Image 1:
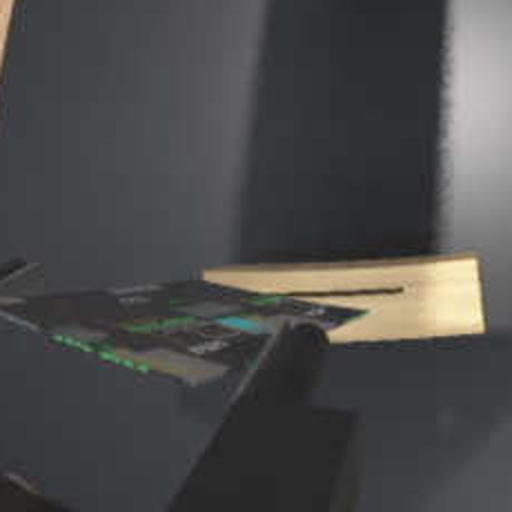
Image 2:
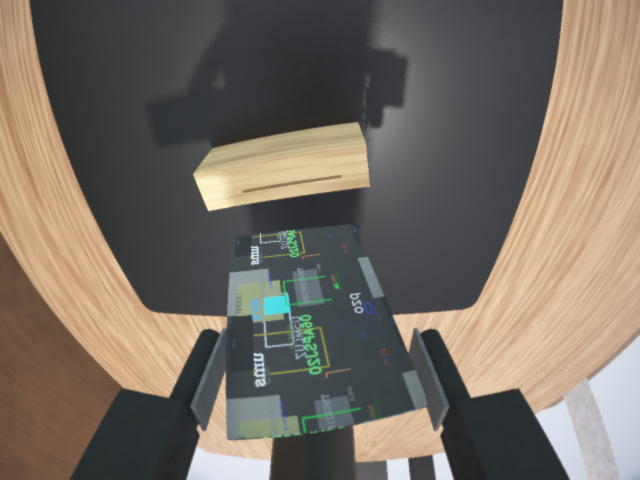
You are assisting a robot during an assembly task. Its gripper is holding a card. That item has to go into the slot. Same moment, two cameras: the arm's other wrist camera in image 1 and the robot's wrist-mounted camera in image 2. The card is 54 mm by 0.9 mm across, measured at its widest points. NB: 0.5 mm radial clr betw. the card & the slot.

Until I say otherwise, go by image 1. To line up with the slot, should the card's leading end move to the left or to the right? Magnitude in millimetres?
right, 4.0 mm

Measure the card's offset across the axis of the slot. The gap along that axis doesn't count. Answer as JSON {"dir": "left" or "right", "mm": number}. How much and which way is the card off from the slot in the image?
{"dir": "left", "mm": 4.0}

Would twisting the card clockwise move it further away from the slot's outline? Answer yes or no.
Yes

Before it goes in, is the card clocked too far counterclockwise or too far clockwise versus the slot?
clockwise

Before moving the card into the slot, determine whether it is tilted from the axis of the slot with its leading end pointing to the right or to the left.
right

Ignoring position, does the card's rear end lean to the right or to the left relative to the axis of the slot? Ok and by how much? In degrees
left, 10.2 degrees

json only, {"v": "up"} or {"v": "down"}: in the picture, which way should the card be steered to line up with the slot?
{"v": "down"}

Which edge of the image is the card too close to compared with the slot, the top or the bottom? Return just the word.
top
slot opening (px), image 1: [321, 294]
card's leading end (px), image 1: [279, 297]
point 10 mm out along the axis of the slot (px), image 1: [314, 297]
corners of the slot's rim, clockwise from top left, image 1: [244, 292], [400, 287], [401, 293], [245, 297]
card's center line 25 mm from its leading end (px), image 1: [235, 307]
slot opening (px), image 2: [290, 184]
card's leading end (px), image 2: [293, 230]
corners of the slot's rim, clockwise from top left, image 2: [242, 190], [340, 175], [340, 178], [243, 193]
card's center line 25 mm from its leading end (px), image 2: [300, 269]
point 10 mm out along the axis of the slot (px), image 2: [288, 193]
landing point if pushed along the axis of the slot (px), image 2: [298, 188]
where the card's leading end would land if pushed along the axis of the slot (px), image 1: [309, 284]
